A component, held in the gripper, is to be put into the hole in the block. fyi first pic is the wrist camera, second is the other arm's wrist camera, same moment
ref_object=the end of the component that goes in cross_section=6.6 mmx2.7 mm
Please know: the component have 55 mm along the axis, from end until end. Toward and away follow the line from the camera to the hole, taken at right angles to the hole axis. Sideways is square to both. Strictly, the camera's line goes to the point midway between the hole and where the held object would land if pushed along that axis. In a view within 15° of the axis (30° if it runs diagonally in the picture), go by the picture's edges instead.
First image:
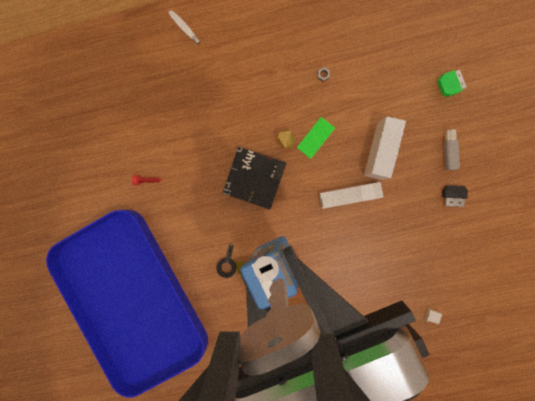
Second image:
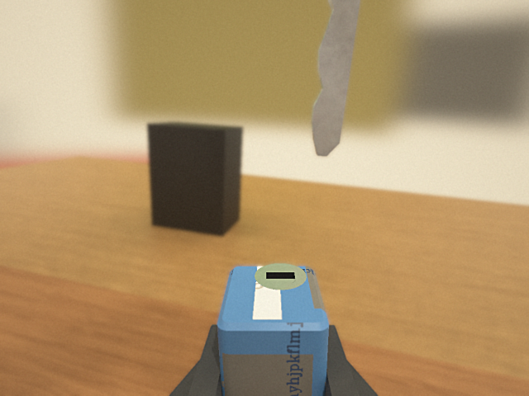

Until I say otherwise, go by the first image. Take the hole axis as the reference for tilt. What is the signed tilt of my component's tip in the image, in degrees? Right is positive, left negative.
-5°
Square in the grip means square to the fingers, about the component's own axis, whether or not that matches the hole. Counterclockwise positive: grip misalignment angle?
+26°
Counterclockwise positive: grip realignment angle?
-26°
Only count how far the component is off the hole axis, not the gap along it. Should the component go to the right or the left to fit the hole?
It should go to the left.
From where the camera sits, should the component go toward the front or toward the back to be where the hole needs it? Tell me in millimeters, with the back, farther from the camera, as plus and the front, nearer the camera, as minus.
+5.2 mm
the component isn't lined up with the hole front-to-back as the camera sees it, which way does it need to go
back, away from the camera
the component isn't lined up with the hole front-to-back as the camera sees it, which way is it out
forward, toward the camera
